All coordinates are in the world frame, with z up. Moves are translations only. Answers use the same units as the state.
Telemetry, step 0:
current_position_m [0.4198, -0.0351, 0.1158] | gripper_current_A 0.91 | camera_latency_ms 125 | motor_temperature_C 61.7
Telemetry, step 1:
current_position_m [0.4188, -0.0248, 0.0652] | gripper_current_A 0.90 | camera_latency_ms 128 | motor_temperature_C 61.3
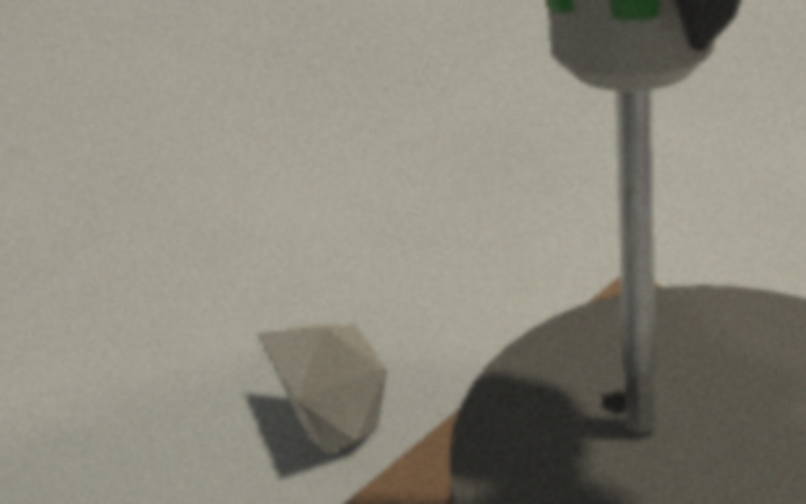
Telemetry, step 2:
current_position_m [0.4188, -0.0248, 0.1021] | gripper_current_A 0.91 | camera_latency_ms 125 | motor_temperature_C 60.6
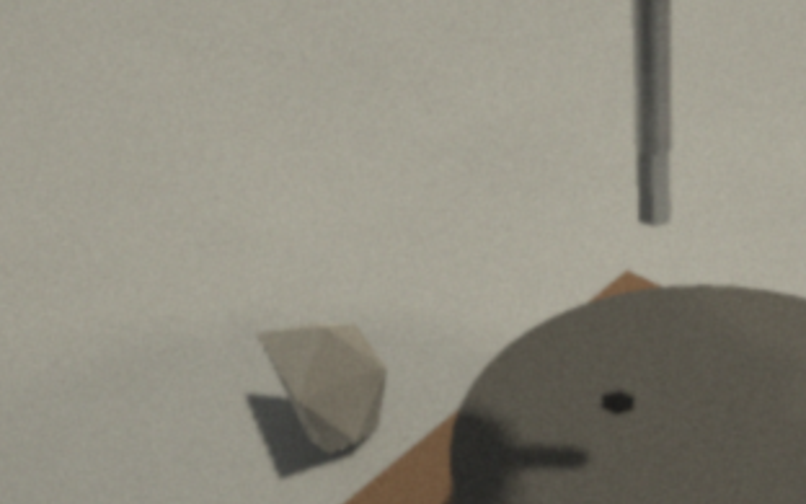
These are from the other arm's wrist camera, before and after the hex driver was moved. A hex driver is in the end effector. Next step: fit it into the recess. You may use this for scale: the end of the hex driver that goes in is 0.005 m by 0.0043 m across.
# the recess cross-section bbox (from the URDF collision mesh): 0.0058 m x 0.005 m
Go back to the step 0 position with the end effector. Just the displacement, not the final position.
[0.0010, -0.0103, 0.0137]

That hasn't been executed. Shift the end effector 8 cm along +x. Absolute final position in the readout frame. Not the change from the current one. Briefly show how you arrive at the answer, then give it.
Now at [0.4188, -0.0248, 0.1021]
Move by [0.0800, 0.0000, 0.0000]
x: 0.4188 + 0.0800 = 0.4988
y: -0.0248 + 0.0000 = -0.0248
z: 0.1021 + 0.0000 = 0.1021
So: [0.4988, -0.0248, 0.1021]
